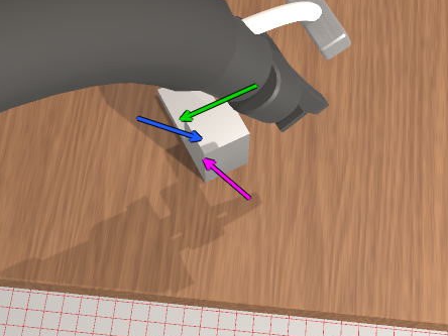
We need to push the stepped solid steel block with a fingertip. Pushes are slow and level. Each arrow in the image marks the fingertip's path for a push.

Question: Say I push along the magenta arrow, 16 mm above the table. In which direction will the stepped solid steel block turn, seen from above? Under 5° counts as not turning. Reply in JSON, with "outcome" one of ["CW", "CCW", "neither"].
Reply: {"outcome": "CW"}
